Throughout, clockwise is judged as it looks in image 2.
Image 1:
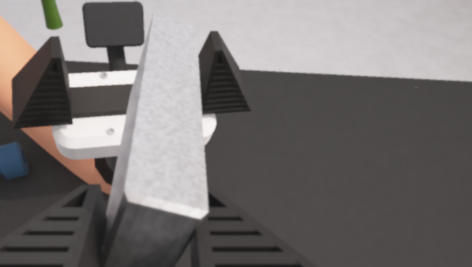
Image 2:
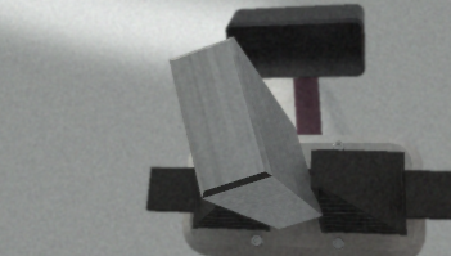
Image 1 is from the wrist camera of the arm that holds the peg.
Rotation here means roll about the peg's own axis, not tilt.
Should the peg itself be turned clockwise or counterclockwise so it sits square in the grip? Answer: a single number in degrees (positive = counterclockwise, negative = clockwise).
-18.0
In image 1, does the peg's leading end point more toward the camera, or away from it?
away
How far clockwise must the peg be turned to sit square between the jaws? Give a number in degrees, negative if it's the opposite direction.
+18.0
